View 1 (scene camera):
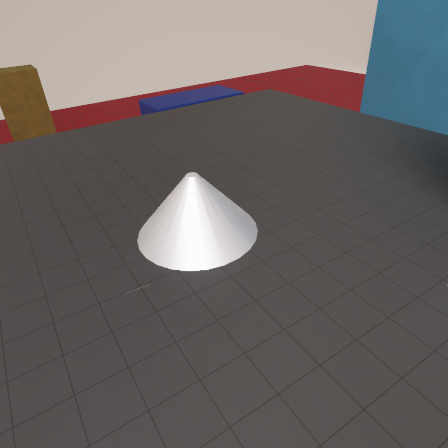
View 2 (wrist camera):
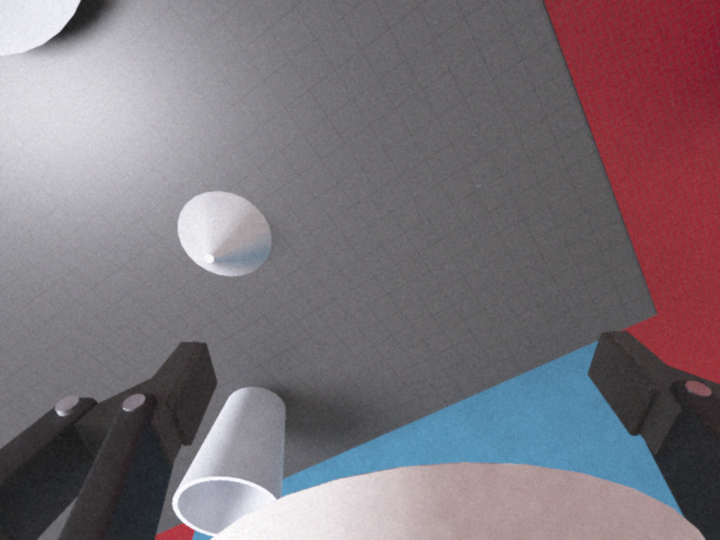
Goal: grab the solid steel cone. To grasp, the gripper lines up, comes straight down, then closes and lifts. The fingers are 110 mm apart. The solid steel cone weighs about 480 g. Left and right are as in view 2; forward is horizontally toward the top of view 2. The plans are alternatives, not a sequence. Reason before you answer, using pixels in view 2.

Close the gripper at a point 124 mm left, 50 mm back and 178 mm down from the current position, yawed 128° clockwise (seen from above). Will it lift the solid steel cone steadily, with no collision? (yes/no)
Open fingertips: (177, 296) and (244, 188)
Their height above the table: 25 mm
Way in: clear.
The fingers overlap it by 14 mm from their tips.
They meet a corner or a slope.
That's too steep for friction to hold.
Answer: no

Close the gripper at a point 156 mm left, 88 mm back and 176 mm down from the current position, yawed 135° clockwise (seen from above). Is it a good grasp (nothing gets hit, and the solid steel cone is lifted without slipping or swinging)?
Open fingertips: (143, 332) and (216, 245)
Their height above the table: 27 mm
Way in: a finger hits the solid steel cone at (215, 252).
Answer: No
